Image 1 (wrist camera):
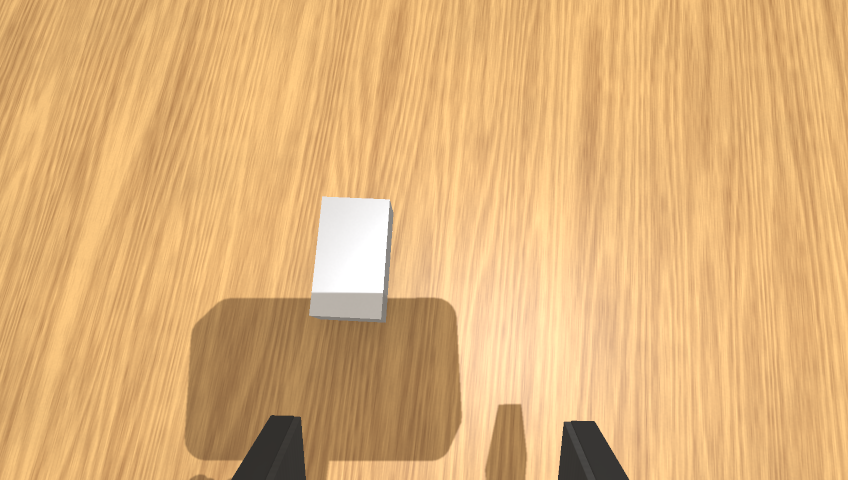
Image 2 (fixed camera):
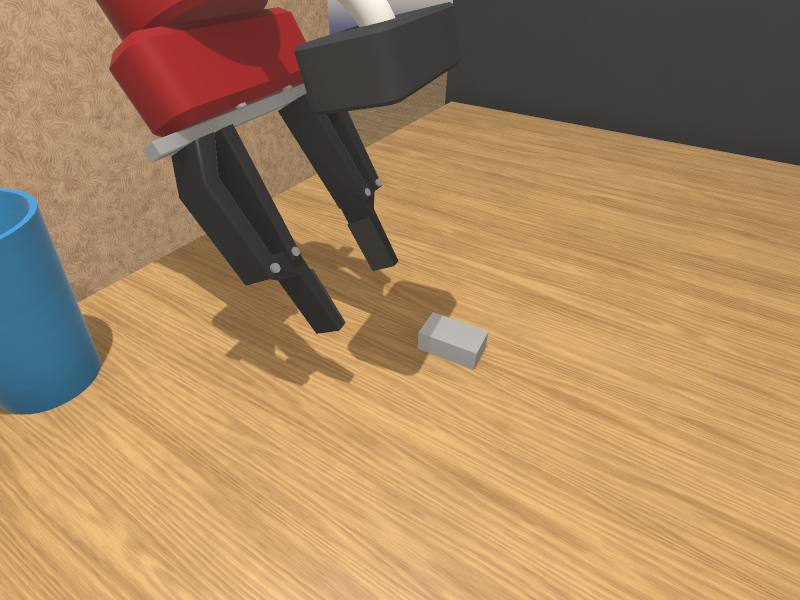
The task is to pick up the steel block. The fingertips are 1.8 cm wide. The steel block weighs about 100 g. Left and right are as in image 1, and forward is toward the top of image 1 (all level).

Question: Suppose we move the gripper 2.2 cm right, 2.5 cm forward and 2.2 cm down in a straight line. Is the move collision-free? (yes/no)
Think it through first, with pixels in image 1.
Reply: Path of the gripper's tip: (431, 451) to (507, 343)
Height above the table: 4.6 cm to 2.4 cm
Nothing is in the way.
Answer: yes
